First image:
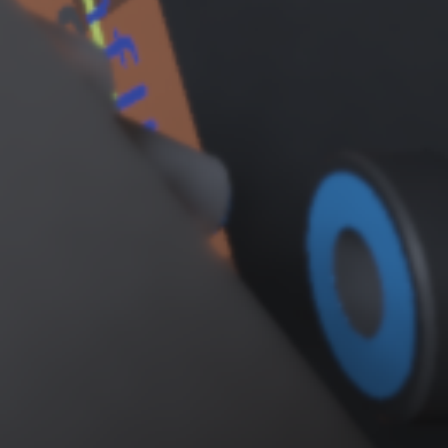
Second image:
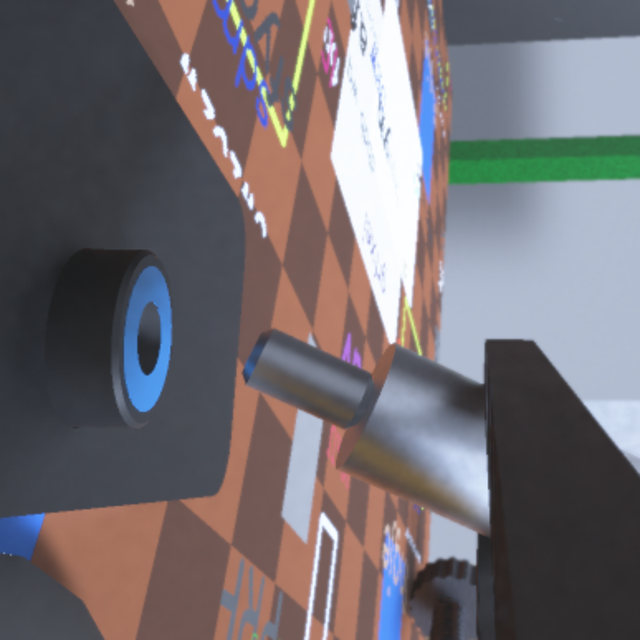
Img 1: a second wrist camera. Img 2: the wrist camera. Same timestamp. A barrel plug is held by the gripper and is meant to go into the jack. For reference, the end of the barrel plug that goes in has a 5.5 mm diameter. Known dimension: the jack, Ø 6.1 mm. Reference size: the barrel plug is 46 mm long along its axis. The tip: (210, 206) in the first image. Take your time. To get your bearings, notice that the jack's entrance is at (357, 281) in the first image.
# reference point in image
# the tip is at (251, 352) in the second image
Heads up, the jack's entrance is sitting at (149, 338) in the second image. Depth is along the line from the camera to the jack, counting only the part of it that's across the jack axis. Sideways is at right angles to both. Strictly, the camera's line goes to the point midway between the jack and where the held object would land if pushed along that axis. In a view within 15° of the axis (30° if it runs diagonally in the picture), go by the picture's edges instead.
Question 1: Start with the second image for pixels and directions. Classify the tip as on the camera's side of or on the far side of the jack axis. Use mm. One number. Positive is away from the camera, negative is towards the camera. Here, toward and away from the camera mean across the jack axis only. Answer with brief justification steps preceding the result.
The second image: tip at (251, 352), jack at (149, 338)
The first image: tip at (210, 206), jack at (357, 281)
Let g be the gap along the axis, d the offset away from the second image's camera, and s the offset downward in the second image
s ≈ 1.0 mm
In the second image it looks 8.5 mm out along the axis: 0.95 g + 0.31 d = 8.5
In the first image it looks -4.1 mm across the axis (down is positive): -0.86 d - 0.51 s = -4.1
Solving: g = 7.6 mm, d = 4.2 mm
Final answer: 4.2
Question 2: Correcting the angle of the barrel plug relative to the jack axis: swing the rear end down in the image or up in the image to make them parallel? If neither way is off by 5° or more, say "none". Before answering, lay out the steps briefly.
Tip at (251, 352)
20 mm back along its center line: (455, 445)
If it were straight, that would be at (480, 356)
The difference has a component of 92.1 px down in the image
At about 11.42 px/mm, that's 92.1 / 11.42 = 8.1 mm
Its rear end leans asin(8.1 / 20) = 24° that way, so its tip points up in the image
Final answer: Up
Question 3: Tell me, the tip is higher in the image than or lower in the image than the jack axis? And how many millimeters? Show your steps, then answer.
Tip at (251, 352), jack at (149, 338)
Gap along the axis ≈ 7.7 mm
Pushed straight in, it lands at (163, 350)
Its miss has a component of 12.4 px down in the image
Scale that way ≈ 11.9 px/mm
Offset = 12.4 / 11.9 = 1.0 mm
Final answer: Lower, 1.0 mm
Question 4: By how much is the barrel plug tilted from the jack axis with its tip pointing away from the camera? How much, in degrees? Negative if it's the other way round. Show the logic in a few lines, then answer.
If it were straight, the barrel plug would be seen about 79° from end-on
It's seen about 89° from end-on
Its rear end leans 89 - 79 = 10° away from the camera, so its tip points towards the camera
Final answer: -10
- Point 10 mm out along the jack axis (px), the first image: (188, 279)
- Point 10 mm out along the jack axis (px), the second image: (270, 340)
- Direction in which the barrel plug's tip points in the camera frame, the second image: [-0.89, -0.44, -0.12]
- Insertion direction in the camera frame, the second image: [-1.00, -0.02, -0.01]
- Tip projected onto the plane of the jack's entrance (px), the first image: (335, 207)
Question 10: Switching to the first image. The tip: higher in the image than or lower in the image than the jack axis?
Higher
